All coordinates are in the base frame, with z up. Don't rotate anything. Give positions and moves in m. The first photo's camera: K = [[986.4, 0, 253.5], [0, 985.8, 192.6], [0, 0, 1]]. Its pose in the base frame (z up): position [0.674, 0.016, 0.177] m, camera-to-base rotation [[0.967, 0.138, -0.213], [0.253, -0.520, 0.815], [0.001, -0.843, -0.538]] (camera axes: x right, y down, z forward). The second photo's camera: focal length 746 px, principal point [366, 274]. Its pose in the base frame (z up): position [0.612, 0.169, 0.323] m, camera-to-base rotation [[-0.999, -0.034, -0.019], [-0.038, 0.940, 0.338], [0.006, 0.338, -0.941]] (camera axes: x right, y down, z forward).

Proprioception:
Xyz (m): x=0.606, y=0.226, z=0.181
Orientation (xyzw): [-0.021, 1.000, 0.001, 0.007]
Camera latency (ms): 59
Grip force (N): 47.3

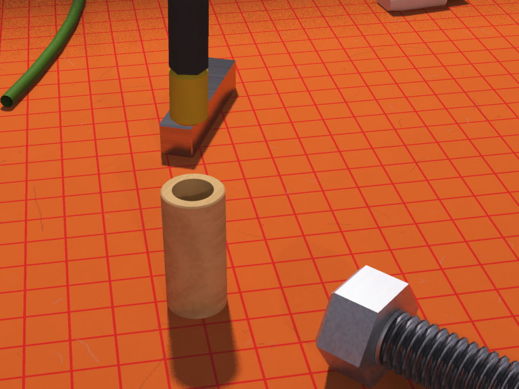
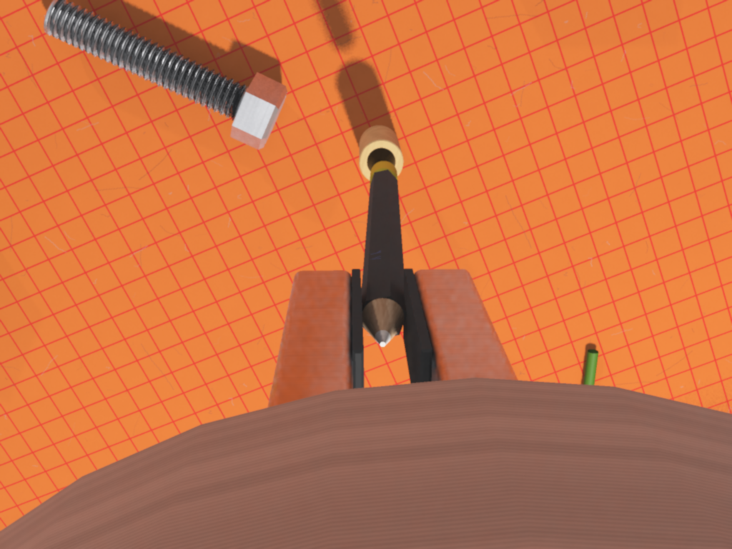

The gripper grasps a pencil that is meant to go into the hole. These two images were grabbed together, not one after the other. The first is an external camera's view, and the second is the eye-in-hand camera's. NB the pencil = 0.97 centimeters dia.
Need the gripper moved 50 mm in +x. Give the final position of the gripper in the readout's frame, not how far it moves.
x=0.656, y=0.226, z=0.181
